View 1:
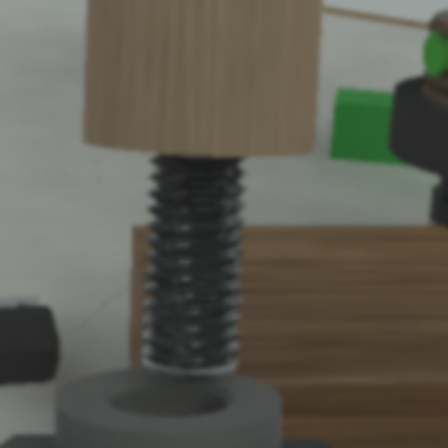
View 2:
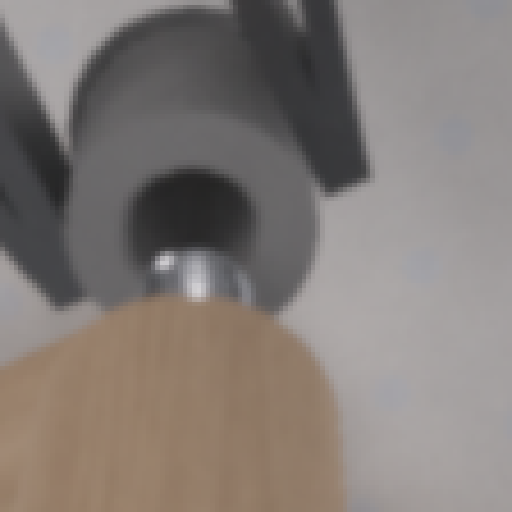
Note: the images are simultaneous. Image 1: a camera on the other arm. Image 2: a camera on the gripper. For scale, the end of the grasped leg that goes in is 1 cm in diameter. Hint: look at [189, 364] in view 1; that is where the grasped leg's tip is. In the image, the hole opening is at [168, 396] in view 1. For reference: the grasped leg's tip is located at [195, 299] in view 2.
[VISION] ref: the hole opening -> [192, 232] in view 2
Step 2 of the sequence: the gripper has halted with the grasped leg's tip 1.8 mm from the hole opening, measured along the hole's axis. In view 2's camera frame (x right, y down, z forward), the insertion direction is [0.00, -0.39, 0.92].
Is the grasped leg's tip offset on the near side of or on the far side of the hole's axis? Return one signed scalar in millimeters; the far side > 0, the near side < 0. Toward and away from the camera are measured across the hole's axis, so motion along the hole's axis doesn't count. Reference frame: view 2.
5.5
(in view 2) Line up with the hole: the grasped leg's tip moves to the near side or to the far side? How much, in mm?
Near side, 5.5 mm
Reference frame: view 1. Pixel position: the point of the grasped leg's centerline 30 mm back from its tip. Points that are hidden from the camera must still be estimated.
[202, 64]
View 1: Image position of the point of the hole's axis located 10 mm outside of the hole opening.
[170, 294]
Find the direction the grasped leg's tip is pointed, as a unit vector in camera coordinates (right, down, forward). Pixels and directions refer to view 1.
[-0.04, 0.99, 0.12]
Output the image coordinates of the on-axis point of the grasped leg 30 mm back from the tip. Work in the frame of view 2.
[184, 488]
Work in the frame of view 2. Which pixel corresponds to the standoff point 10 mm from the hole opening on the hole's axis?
[191, 283]
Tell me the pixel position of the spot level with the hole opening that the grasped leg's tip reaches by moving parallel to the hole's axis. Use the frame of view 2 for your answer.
[196, 290]
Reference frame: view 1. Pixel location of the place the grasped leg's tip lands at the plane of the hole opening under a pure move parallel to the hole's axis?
[189, 382]
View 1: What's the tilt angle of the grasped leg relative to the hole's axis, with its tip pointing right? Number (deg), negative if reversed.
-1
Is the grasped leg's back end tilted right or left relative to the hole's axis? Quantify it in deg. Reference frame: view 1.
Right, 1°
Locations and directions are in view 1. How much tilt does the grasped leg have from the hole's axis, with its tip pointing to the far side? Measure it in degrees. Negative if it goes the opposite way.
1
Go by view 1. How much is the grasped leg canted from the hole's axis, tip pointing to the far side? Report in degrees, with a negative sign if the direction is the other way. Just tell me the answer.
1
